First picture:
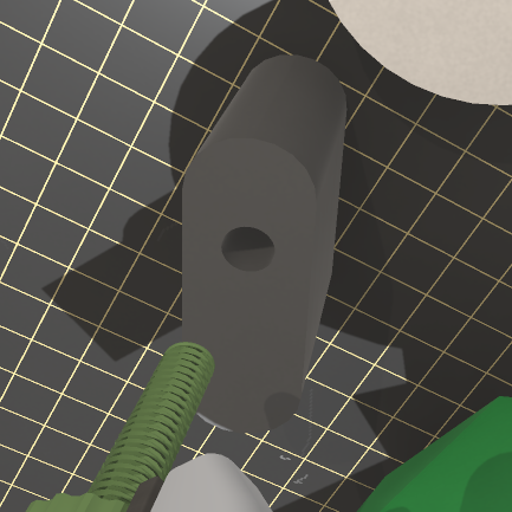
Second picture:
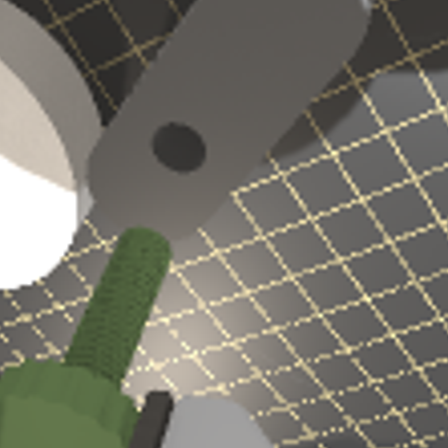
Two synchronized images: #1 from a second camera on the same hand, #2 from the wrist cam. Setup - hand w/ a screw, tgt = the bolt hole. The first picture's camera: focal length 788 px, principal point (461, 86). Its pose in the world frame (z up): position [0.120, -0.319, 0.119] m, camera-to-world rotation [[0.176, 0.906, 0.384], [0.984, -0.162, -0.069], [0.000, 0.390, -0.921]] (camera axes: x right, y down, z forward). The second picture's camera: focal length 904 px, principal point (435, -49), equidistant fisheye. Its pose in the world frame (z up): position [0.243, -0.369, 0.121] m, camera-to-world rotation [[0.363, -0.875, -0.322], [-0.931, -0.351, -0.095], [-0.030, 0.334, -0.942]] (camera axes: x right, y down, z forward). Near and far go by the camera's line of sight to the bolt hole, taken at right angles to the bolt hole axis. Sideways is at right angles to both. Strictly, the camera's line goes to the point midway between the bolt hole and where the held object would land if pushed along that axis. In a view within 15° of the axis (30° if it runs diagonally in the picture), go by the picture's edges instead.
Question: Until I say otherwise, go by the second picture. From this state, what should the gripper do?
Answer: Move the screw 1.7 mm to the left and 1.1 mm away from the viewer. Then guide it straight in.
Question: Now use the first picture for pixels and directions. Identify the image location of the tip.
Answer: (189, 361)
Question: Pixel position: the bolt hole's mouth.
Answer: (248, 249)
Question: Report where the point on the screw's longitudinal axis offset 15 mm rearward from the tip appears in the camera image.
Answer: (134, 472)
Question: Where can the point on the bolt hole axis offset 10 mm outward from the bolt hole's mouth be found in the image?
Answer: (227, 296)
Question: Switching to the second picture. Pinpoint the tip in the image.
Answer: (146, 247)
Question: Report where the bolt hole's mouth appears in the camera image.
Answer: (178, 148)
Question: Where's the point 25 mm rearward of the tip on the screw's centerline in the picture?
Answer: (69, 428)
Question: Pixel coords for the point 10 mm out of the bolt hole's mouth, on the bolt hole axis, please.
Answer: (155, 193)
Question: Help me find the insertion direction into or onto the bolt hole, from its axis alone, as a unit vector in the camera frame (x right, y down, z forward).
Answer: [0.03, -0.33, 0.94]
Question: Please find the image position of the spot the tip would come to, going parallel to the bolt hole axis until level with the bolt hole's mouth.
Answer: (194, 148)
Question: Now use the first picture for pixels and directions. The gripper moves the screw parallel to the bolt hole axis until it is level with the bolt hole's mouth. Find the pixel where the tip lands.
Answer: (236, 256)
